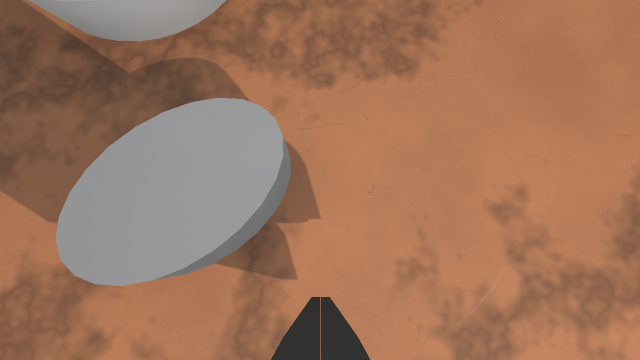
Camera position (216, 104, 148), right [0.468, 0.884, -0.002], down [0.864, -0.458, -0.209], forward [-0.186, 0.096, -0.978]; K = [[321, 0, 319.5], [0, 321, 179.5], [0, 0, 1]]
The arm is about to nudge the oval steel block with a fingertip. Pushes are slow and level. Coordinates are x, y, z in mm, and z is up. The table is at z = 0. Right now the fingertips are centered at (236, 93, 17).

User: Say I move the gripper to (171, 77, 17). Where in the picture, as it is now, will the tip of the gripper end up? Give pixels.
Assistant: (213, 183)

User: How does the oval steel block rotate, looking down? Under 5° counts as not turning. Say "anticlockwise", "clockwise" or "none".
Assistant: anticlockwise

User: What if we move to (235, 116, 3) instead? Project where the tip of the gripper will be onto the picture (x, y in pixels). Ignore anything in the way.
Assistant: (366, 274)
